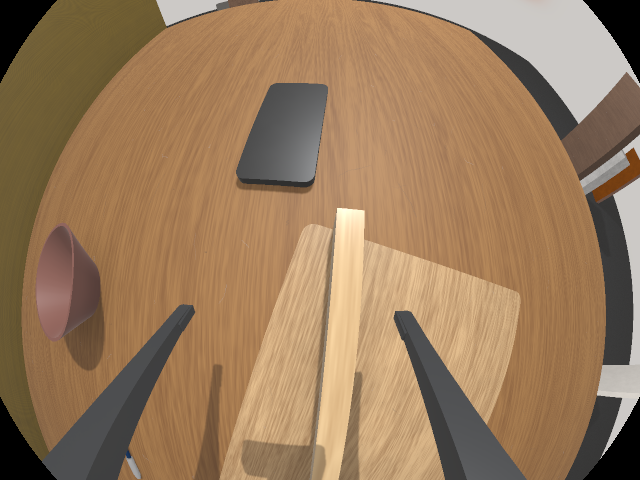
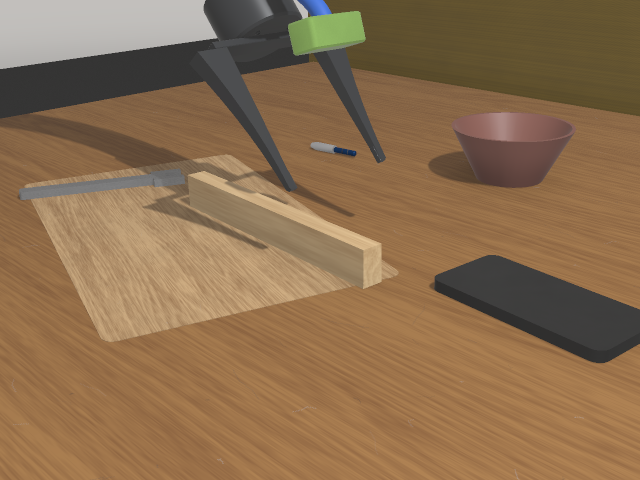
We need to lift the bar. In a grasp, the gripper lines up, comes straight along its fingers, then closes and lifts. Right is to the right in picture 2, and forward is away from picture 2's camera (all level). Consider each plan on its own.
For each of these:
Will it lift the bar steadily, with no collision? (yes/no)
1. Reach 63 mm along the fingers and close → yes
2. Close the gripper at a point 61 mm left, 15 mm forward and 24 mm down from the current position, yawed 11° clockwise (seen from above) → no
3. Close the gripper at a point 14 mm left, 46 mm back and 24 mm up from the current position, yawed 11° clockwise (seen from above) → no
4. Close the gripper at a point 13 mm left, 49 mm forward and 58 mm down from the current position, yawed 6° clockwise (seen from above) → no
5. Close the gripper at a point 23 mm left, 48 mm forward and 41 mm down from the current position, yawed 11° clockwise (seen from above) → no
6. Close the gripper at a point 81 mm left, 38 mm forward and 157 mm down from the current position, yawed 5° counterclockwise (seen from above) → no
